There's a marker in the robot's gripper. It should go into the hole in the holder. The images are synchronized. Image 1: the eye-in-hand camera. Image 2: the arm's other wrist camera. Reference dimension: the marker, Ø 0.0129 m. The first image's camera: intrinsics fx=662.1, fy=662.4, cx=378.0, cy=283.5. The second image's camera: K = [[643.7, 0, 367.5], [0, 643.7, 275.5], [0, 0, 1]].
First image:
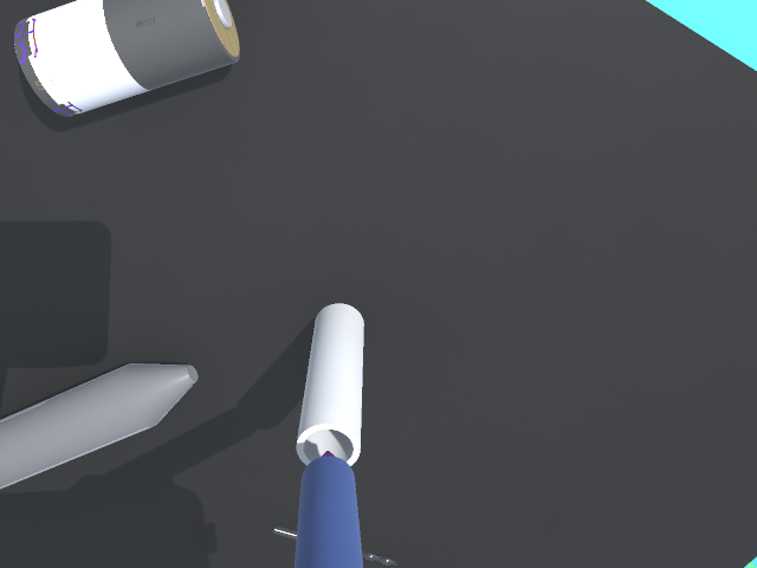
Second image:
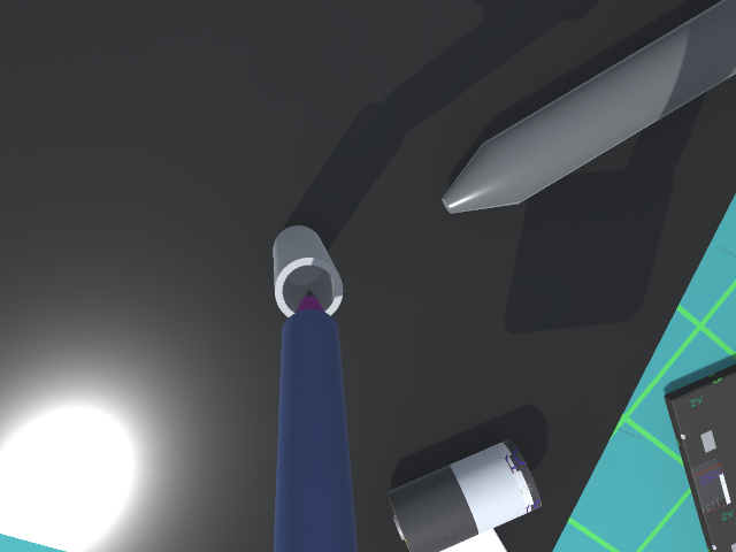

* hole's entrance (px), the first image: (328, 448)
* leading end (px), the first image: (327, 453)
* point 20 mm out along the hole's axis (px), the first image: (323, 506)
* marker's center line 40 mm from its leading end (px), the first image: (328, 532)
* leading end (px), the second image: (309, 292)
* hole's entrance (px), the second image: (309, 291)
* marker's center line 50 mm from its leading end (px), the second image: (313, 441)
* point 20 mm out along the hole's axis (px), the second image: (314, 311)
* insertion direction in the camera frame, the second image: [-0.15, -0.20, 0.97]
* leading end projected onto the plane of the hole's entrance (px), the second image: (309, 291)
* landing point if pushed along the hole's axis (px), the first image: (328, 448)
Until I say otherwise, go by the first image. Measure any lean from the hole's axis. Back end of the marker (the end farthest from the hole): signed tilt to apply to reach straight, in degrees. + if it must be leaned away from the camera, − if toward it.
20°
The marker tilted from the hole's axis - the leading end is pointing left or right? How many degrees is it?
left, 2°
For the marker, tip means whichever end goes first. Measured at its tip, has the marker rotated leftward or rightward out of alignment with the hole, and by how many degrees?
Leftward, 2°
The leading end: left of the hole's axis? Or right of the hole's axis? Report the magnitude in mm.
0 mm
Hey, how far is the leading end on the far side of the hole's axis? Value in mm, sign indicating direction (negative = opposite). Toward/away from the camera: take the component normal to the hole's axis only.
0
